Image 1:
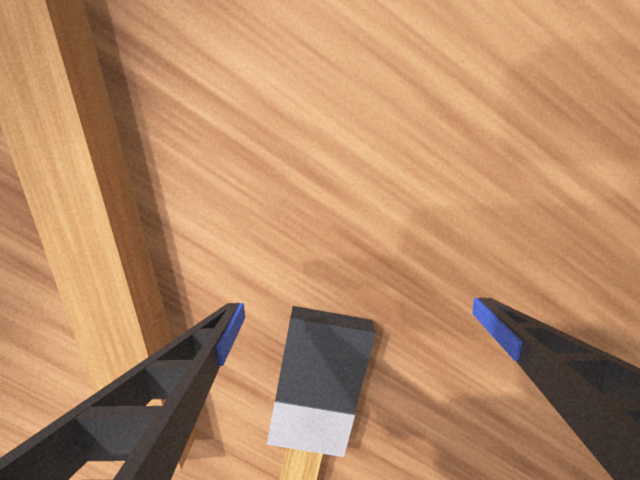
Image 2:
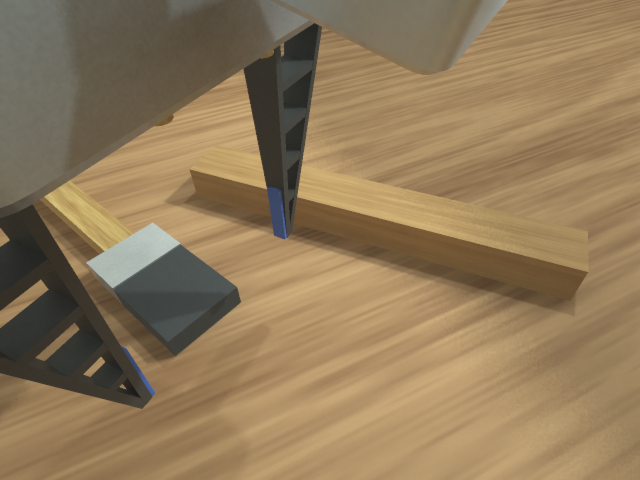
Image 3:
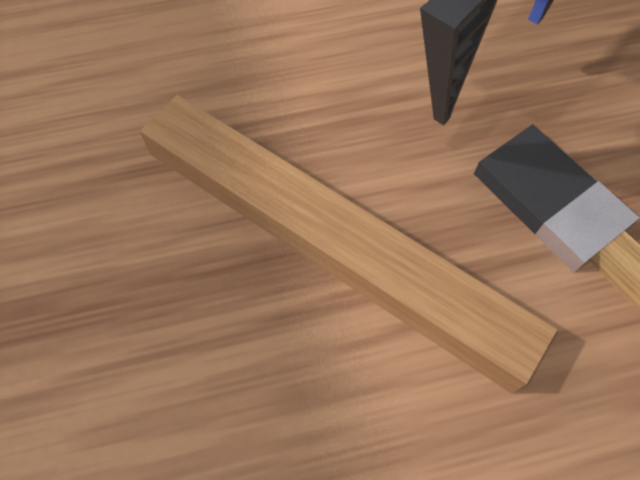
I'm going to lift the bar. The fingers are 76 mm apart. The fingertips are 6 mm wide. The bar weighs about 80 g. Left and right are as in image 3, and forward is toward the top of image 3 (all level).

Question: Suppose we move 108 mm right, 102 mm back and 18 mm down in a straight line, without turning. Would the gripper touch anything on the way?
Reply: No.
